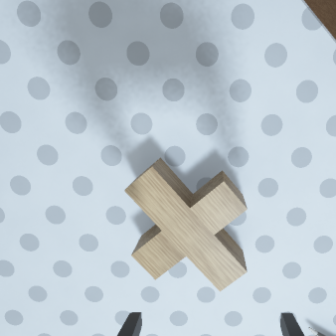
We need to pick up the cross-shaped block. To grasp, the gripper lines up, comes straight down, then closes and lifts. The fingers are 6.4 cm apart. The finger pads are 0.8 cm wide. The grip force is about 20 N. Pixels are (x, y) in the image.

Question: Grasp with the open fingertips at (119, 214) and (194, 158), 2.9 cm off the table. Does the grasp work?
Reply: Yes.
